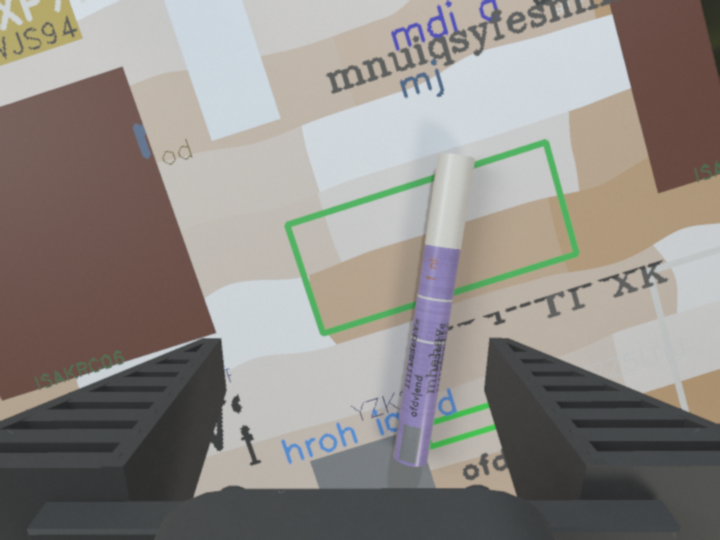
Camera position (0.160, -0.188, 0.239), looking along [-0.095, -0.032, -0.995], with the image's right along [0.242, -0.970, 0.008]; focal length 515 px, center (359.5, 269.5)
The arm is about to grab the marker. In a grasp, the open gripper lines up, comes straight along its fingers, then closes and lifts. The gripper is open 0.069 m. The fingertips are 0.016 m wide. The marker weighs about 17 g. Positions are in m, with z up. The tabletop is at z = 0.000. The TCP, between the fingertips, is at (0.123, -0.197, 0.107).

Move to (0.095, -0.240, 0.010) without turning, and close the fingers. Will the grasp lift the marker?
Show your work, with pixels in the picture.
Open fingertips: (355, 385) and (505, 385)
Their height above the table: 0.010 m
Way in: clear.
The fingers overlap it by 0.009 m from their tips.
Width at the pads: 0.015 m
Once gripped, the pads press on it about 10° from head-on.
Weight: about 17 g
Center of mass: (432, 311)
The pads can hold that.
Answer: Yes
